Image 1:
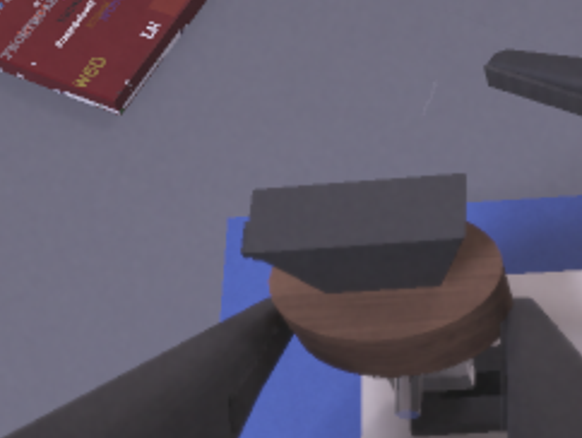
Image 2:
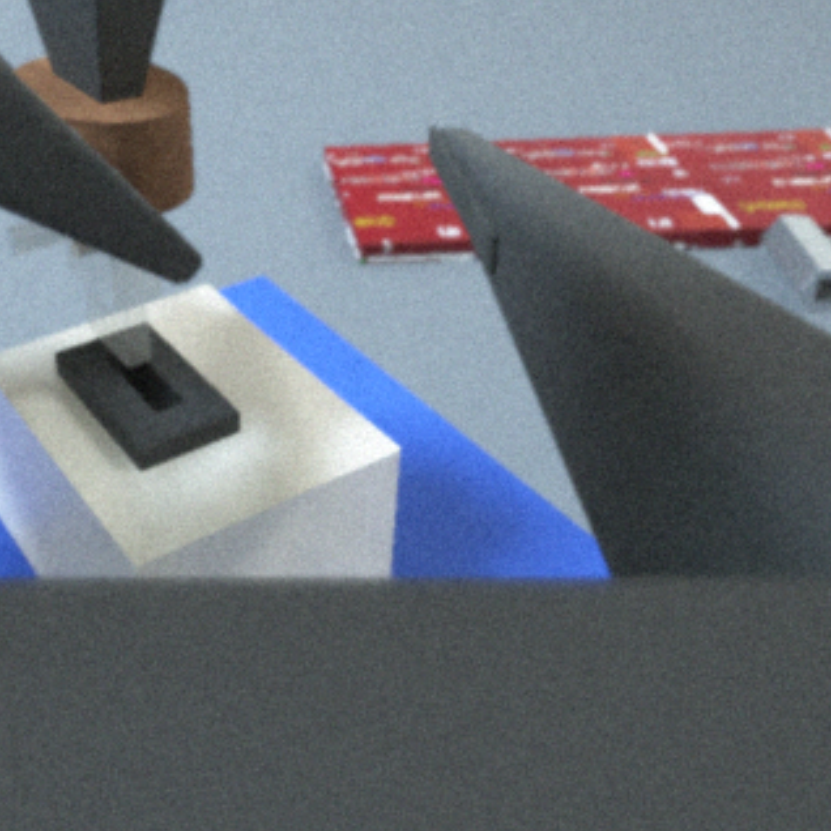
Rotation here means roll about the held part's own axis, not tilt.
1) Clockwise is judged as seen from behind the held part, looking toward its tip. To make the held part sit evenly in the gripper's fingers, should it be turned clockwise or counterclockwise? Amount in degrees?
0°
